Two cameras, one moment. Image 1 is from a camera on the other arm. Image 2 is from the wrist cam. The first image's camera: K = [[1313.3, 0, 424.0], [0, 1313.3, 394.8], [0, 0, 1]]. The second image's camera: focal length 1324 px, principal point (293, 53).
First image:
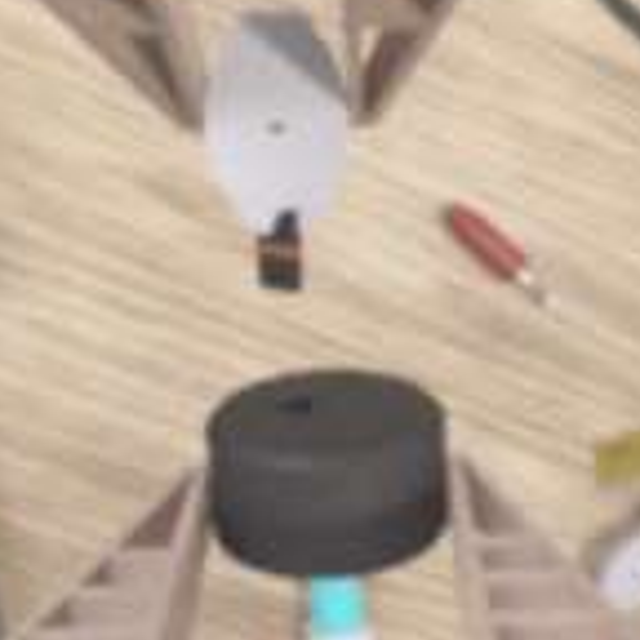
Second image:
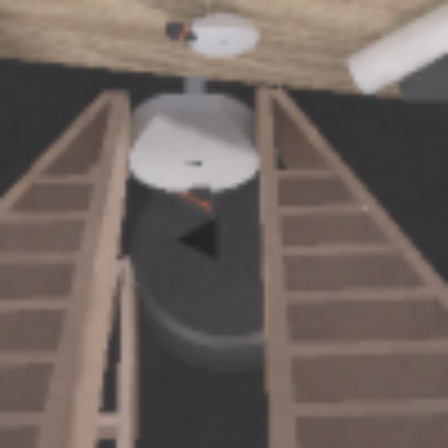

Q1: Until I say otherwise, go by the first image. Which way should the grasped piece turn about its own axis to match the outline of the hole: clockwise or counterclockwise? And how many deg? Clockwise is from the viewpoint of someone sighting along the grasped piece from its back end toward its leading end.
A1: Can't tell exactly from this view: somewhere between 21 degrees clockwise and 7 degrees counterclockwise. I'd look again from closer, or from another side.

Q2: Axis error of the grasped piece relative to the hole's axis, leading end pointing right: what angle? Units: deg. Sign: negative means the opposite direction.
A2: 0

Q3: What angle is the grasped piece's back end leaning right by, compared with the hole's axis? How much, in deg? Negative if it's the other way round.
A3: 0
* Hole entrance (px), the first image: (294, 405)
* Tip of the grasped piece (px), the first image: (287, 288)
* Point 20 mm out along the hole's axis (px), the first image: (286, 256)
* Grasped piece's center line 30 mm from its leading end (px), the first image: (273, 40)
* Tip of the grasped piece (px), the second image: (199, 201)
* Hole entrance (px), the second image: (203, 238)
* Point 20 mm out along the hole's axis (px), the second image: (198, 190)
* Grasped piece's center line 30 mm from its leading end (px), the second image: (190, 113)
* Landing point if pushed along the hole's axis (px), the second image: (203, 238)
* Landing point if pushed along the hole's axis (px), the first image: (294, 405)

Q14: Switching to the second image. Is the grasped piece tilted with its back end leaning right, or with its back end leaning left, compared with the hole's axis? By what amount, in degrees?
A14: 0 degrees
